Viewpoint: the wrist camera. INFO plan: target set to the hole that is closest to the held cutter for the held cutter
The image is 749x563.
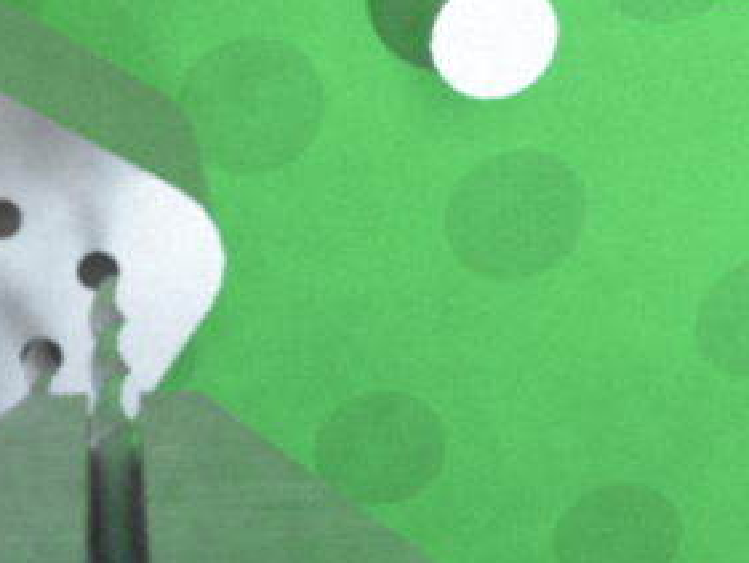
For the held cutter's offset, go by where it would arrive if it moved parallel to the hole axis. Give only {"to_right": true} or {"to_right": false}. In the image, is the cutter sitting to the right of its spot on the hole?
{"to_right": true}

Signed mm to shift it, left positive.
1 mm

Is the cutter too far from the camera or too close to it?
Too close to the camera, by 1 mm.
